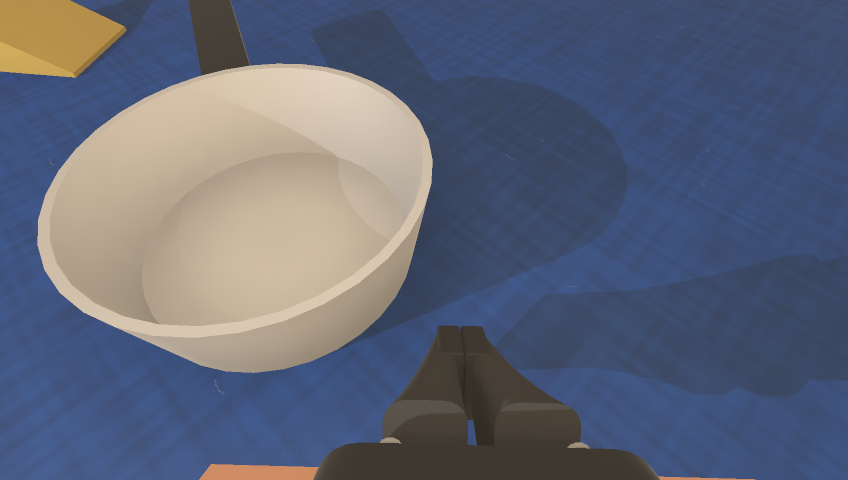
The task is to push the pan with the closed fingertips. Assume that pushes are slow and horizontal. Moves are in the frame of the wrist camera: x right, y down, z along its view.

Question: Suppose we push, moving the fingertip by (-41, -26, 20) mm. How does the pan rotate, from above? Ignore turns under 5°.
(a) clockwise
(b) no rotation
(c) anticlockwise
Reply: b

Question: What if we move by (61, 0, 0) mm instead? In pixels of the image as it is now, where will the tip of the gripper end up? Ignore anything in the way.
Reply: (637, 354)
